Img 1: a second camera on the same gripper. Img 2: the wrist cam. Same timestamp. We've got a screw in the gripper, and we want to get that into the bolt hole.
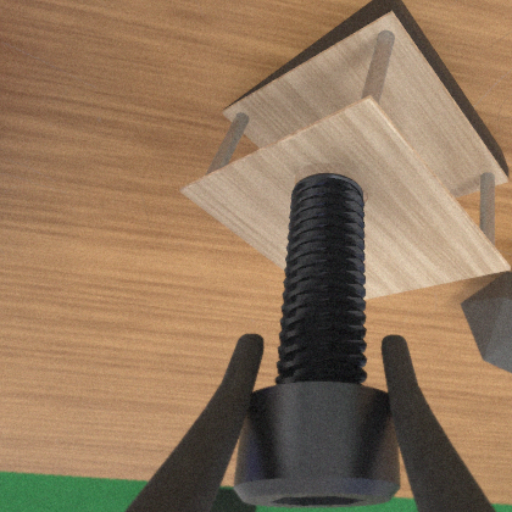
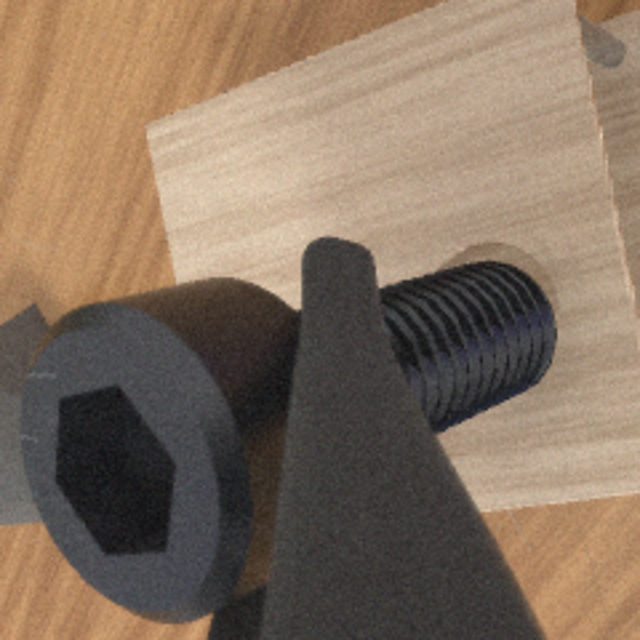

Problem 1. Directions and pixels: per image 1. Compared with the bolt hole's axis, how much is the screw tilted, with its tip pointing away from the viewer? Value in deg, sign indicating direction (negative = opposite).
-1
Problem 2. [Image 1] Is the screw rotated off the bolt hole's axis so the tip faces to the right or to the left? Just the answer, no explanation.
Left
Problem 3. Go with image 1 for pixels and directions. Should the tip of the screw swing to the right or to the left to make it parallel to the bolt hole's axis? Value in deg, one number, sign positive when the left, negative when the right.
-11
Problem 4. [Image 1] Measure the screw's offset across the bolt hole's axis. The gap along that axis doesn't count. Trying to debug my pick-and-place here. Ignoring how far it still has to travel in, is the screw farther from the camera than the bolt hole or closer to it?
Closer
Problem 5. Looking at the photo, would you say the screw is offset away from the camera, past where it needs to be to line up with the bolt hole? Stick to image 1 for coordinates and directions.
No
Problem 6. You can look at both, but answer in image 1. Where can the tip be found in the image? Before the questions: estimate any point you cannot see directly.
[328, 193]
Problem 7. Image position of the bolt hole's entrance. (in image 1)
[331, 189]
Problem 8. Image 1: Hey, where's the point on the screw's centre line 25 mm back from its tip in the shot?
[325, 276]
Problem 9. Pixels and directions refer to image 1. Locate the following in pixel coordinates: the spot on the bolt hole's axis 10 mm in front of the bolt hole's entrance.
[323, 217]
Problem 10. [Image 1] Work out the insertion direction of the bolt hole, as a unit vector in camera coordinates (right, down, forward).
[0.17, -0.75, 0.64]
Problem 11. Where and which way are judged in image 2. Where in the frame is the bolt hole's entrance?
[488, 315]
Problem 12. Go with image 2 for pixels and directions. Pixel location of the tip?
[495, 327]
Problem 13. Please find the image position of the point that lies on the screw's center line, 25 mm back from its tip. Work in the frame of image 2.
[395, 365]
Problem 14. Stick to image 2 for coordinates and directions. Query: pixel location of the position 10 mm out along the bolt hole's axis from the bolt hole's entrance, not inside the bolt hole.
[460, 318]
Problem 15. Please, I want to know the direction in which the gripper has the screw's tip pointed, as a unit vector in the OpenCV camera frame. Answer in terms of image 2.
[0.63, -0.24, 0.74]
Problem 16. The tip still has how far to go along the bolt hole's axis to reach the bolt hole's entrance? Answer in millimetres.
4 mm
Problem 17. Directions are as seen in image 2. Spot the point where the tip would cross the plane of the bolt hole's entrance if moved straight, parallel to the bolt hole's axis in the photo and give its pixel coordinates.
[507, 326]
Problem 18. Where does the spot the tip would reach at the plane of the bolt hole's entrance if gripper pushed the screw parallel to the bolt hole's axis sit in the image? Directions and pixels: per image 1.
[331, 181]
